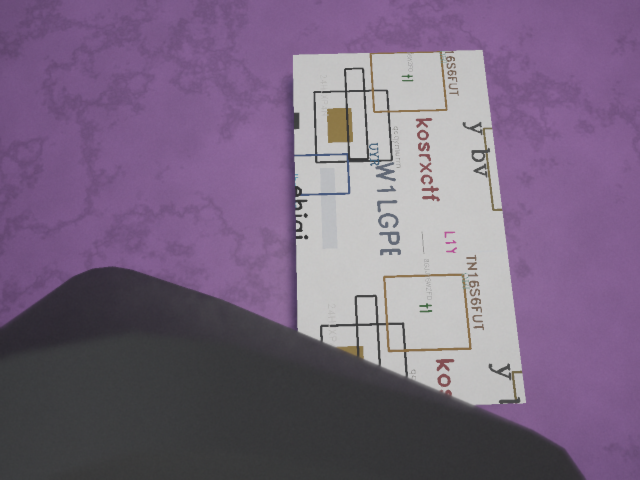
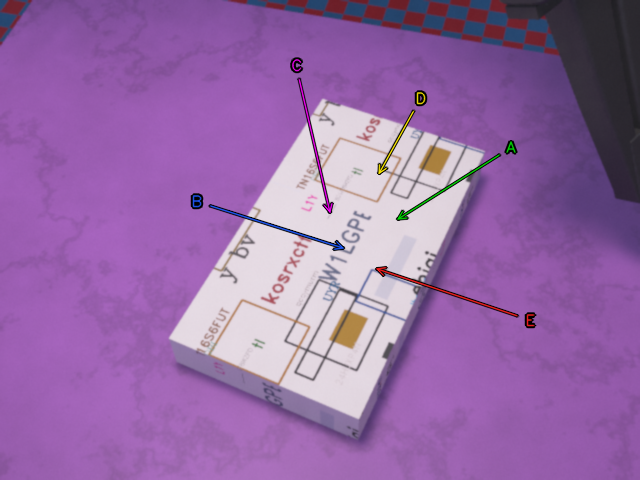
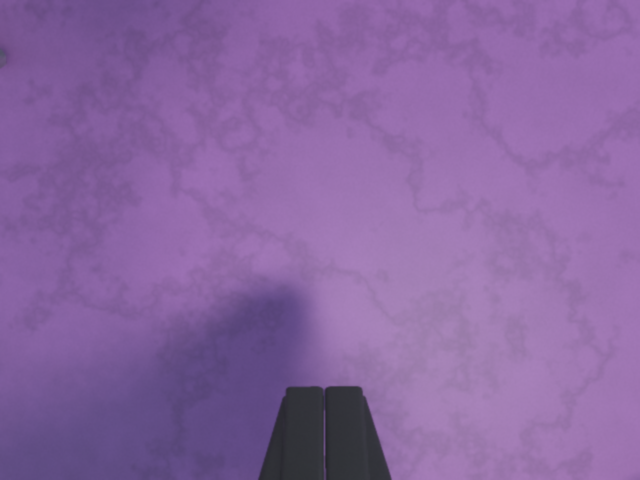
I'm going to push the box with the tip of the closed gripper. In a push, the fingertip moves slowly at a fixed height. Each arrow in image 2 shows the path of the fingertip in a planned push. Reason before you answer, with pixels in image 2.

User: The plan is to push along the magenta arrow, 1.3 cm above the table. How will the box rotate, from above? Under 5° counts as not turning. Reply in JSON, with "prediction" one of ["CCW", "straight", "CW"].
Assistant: Center of mass: (338, 251)
Path: (299, 79) to (329, 212)
The line of the push goes through the center of mass.
The fingertip meets that side 55° from head-on, so it slides along it, and the force ends up left of the center of mass.
That turns it clockwise.
Answer: {"prediction": "CW"}
